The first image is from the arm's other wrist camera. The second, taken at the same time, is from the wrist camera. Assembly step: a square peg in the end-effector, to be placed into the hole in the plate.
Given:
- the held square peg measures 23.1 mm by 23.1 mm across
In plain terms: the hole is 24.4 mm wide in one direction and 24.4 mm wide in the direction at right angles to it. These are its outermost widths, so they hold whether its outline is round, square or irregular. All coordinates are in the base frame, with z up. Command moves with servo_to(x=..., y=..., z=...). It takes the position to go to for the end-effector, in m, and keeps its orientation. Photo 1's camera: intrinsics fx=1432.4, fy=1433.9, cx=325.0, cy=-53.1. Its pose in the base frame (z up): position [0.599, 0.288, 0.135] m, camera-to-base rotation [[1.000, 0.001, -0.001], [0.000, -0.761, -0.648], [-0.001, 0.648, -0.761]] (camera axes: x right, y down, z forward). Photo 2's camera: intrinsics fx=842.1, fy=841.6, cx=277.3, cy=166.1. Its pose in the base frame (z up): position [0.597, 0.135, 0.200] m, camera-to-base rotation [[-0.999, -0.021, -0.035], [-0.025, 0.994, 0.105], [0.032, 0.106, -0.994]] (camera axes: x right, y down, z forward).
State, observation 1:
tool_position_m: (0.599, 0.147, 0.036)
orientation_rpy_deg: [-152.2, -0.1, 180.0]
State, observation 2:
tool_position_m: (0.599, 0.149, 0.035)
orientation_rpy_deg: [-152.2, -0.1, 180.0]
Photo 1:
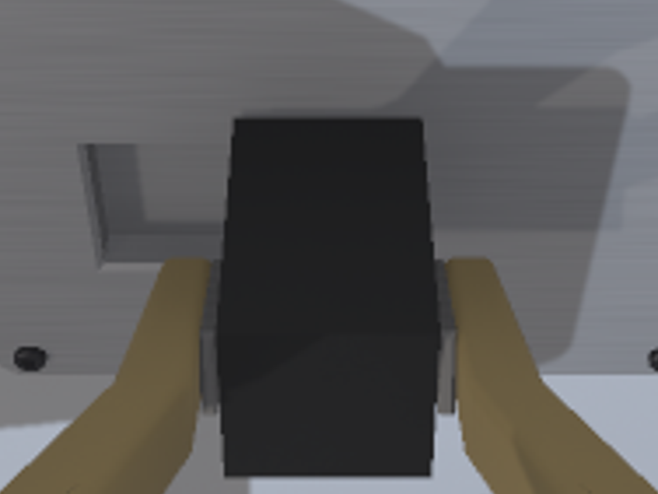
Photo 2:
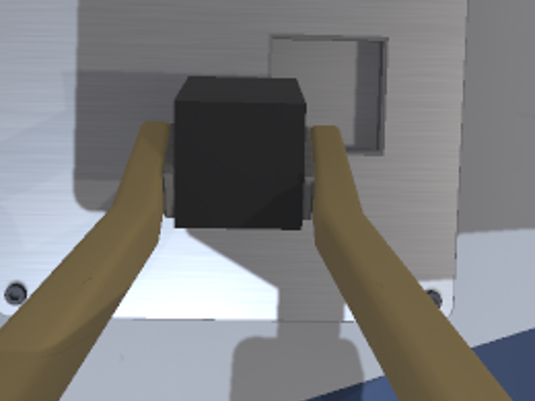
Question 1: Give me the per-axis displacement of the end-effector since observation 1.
(0.000, 0.002, -0.001)
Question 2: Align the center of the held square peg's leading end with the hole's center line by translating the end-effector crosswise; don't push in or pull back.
servo_to(x=0.581, y=0.141, z=0.035)
